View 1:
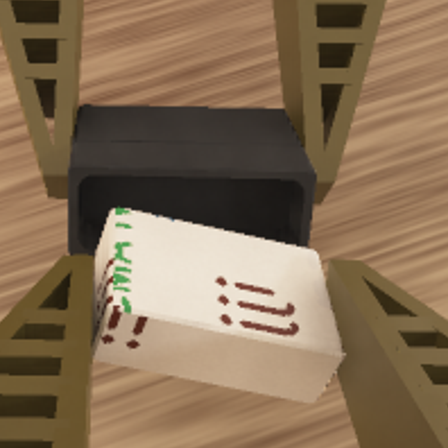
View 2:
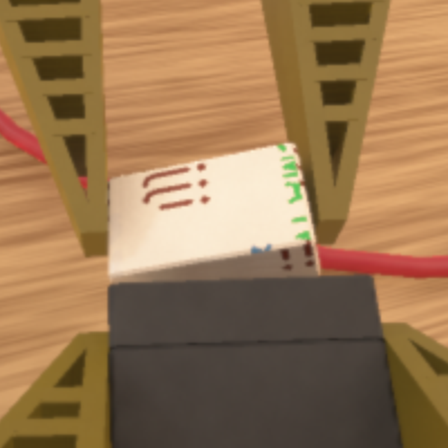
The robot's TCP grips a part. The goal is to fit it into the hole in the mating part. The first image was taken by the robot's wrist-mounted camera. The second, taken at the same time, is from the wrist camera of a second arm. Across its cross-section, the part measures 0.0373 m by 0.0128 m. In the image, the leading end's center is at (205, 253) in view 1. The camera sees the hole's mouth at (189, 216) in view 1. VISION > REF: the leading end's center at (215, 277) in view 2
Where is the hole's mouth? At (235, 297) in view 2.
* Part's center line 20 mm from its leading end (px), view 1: (215, 342)
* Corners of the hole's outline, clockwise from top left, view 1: (77, 174), (306, 179), (297, 256), (78, 250)
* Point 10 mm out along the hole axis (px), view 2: (230, 243)
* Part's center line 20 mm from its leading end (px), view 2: (205, 191)
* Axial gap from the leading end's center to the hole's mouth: 5.2 mm
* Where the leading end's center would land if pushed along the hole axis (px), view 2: (217, 305)
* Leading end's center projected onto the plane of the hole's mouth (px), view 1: (203, 237)
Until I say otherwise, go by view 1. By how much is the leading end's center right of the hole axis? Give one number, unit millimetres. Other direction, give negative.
1.9
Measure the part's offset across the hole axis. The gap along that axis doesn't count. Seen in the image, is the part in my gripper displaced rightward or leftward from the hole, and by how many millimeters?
Rightward, 1.9 mm
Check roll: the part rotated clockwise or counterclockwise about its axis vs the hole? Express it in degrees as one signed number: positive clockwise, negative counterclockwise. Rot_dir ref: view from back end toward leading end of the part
14
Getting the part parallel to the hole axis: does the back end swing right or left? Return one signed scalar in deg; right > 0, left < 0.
2
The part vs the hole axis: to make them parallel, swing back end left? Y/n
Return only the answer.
No
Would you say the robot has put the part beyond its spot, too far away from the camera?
Yes
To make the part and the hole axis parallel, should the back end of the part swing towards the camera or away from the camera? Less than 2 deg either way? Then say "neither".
Towards
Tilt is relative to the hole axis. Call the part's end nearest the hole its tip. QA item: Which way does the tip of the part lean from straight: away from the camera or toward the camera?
The tip leans 12° toward the camera.
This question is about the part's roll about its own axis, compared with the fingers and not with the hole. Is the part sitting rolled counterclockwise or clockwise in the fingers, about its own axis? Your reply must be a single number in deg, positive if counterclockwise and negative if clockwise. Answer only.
-14
